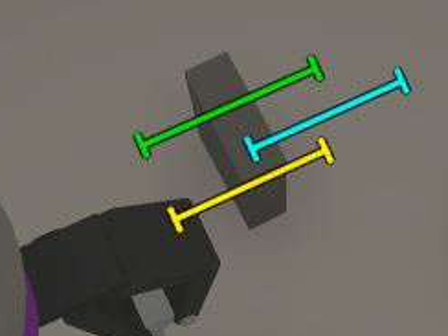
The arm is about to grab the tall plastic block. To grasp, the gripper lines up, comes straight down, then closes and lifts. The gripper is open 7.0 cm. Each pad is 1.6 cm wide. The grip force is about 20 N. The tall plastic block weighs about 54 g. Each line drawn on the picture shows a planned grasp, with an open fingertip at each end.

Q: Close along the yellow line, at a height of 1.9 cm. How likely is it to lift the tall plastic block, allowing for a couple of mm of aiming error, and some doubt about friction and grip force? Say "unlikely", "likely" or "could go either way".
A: likely
